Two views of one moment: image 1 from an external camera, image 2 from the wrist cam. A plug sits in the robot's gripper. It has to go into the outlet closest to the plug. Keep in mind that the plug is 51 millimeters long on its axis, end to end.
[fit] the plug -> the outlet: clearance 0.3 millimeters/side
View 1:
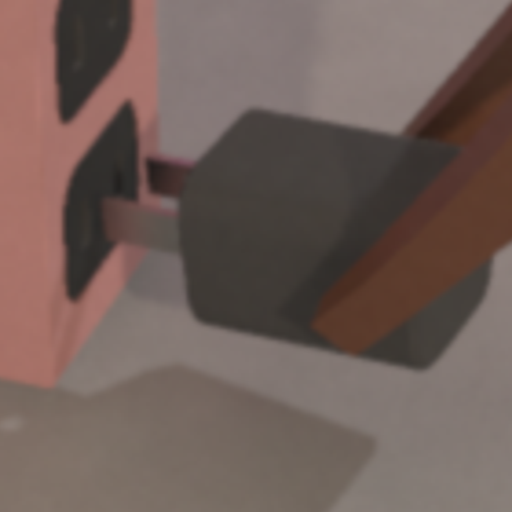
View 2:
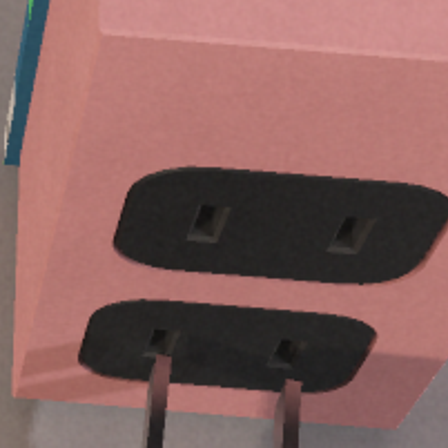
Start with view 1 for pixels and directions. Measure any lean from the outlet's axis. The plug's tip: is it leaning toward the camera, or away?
away
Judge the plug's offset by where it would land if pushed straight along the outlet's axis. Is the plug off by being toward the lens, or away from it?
Toward the lens, 1.6 mm.
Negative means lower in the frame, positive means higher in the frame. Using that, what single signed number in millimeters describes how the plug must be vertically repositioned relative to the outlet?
-1.5 mm
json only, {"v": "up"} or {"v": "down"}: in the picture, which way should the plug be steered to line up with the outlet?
{"v": "down"}
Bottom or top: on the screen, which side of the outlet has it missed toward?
top
